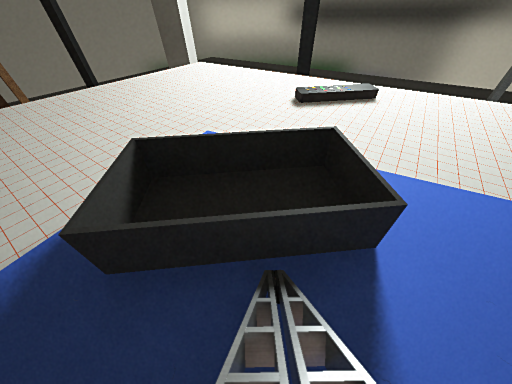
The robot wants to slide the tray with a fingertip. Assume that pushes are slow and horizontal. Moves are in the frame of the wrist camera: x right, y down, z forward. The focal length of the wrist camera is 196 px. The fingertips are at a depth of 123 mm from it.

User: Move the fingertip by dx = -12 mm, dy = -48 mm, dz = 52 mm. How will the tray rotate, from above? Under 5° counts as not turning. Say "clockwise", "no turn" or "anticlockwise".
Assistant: anticlockwise
